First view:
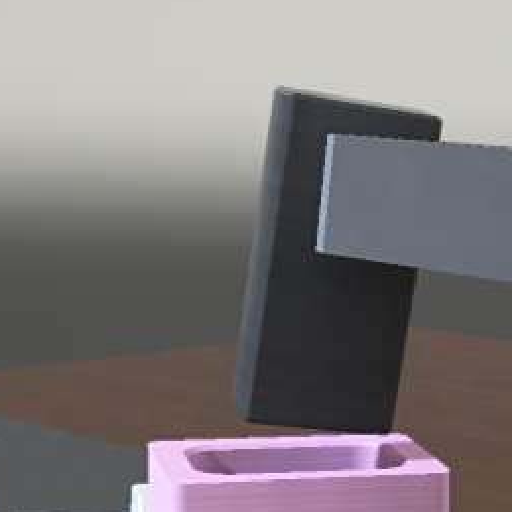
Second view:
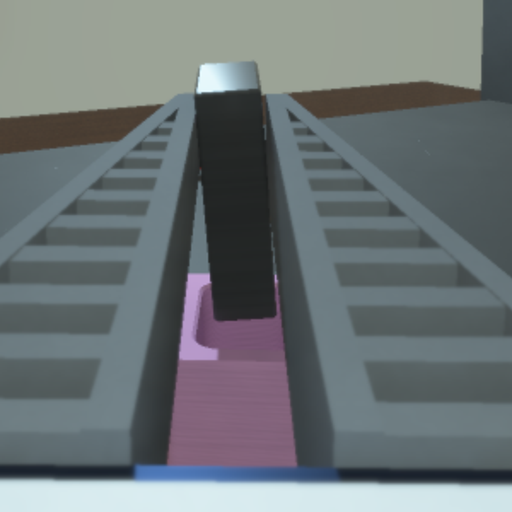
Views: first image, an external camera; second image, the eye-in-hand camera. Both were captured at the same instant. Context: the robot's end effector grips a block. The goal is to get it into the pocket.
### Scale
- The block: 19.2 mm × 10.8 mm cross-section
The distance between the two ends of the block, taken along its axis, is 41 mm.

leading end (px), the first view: (310, 419)
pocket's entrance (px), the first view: (295, 456)
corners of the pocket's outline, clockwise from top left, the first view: (183, 446), (380, 440), (411, 467), (200, 475)
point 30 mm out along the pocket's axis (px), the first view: (294, 221)
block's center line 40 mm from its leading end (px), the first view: (358, 105)
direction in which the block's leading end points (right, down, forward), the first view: [-0.18, 0.95, 0.24]
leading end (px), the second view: (244, 290)
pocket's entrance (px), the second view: (247, 312)
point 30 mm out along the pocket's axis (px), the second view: (248, 152)
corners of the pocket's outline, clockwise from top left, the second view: (203, 282), (292, 283), (301, 349), (193, 346)
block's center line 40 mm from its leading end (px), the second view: (227, 78)
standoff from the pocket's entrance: 5 mm
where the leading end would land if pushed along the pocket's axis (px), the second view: (244, 316)
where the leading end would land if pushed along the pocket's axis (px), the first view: (310, 457)
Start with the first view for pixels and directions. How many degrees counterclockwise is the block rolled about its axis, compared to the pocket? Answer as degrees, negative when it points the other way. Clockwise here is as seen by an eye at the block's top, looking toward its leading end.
1.4
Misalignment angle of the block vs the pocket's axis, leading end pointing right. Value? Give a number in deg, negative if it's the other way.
-8.4
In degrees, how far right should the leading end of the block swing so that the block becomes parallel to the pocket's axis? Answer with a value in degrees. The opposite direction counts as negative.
8.4
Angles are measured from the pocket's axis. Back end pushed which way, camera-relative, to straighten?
Away from the camera.
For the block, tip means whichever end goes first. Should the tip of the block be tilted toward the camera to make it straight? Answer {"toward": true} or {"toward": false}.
{"toward": true}
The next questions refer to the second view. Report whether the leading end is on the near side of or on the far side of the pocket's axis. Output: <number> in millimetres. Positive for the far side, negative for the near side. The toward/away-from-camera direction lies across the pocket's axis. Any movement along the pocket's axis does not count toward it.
-2
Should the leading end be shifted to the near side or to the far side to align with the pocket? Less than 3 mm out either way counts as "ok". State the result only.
ok
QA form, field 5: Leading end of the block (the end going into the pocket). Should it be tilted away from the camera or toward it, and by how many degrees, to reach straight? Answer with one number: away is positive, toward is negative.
-7.7°
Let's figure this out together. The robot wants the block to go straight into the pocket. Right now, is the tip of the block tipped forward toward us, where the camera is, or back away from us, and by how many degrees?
Back away from us, 7.7 degrees.
